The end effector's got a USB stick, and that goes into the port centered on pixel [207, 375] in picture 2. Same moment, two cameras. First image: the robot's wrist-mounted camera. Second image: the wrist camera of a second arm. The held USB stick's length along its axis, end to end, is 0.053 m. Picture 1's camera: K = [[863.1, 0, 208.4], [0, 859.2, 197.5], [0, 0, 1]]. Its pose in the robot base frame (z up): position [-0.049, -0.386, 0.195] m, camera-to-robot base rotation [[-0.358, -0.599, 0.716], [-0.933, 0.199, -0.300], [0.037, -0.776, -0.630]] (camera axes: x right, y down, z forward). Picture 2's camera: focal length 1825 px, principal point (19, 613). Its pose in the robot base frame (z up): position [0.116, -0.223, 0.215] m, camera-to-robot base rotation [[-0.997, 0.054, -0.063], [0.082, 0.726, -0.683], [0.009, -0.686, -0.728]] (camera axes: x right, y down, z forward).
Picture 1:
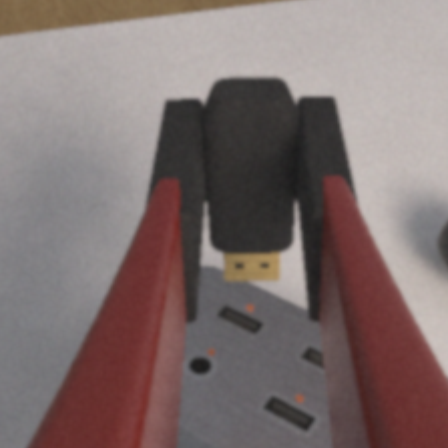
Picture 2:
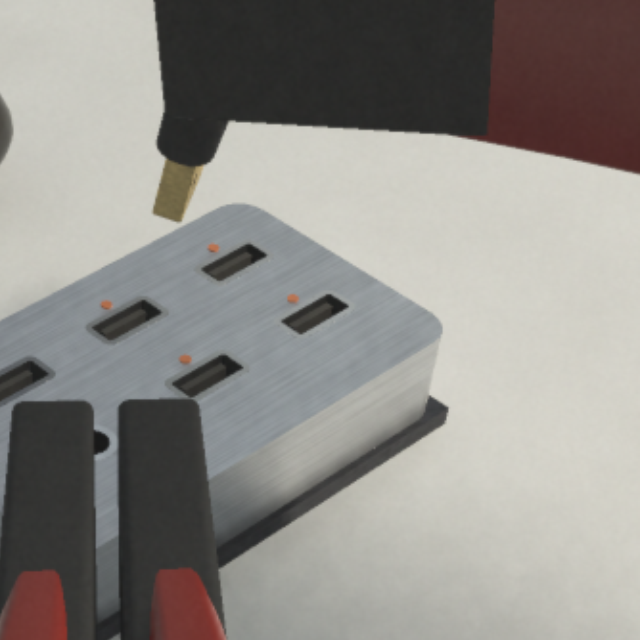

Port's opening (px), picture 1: (289, 413)
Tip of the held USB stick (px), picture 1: (252, 273)
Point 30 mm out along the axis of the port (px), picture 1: (302, 330)
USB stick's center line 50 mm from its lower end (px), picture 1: (249, 103)
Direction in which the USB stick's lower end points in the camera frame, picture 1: [0.04, 0.67, 0.74]
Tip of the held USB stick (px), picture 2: (176, 194)
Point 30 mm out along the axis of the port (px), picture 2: (223, 224)
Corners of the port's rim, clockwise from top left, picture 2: (169, 383), (223, 353), (244, 367), (191, 398)
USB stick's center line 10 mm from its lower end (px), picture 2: (190, 140)
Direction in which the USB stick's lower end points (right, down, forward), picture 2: [-0.14, 0.59, 0.80]
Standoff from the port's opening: 42 mm
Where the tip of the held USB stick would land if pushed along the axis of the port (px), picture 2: (158, 413)
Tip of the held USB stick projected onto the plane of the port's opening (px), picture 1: (240, 393)

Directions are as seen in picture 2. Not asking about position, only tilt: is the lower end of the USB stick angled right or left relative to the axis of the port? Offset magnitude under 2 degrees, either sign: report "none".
Left

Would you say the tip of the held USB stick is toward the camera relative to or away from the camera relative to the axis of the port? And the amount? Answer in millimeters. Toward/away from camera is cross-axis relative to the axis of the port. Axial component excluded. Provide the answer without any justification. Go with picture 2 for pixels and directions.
Toward, 11 mm

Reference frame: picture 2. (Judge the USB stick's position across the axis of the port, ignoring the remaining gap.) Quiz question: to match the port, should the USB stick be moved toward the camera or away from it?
Away from it

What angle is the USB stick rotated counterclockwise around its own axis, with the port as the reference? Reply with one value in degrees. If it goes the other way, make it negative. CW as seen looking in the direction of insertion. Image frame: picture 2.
32

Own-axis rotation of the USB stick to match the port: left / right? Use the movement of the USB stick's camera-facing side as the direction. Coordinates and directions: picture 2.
Left

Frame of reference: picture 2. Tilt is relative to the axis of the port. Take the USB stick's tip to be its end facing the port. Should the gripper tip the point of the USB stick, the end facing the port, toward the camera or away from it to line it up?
Toward the camera
